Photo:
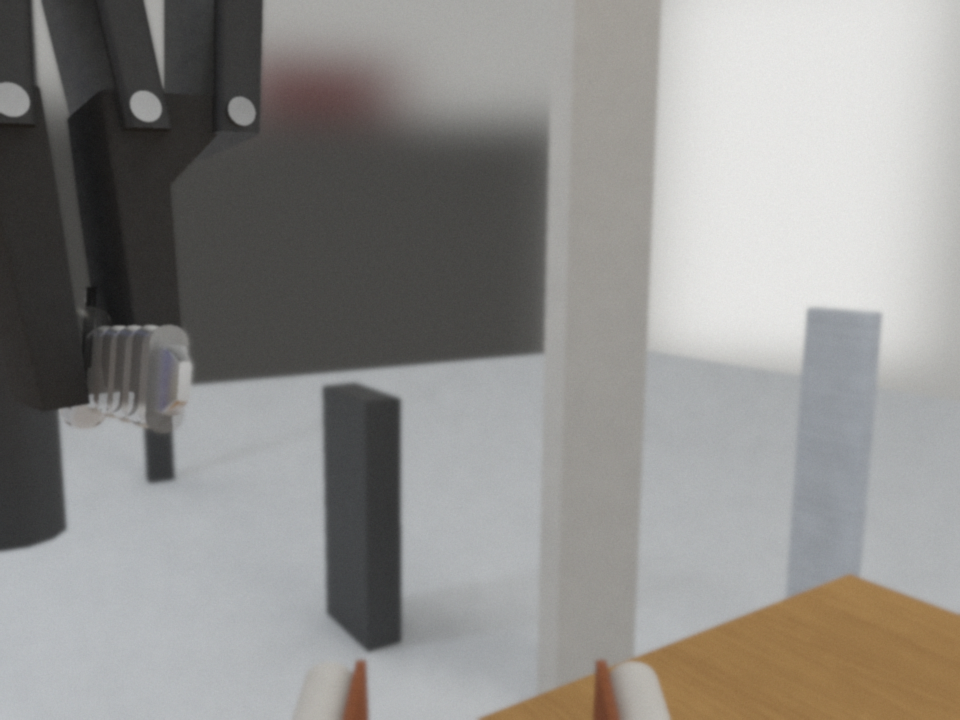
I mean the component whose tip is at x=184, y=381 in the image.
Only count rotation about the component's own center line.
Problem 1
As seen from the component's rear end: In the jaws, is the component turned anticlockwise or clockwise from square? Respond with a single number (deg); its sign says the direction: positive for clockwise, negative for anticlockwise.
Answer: -11.4
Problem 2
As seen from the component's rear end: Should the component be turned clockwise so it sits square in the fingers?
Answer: yes
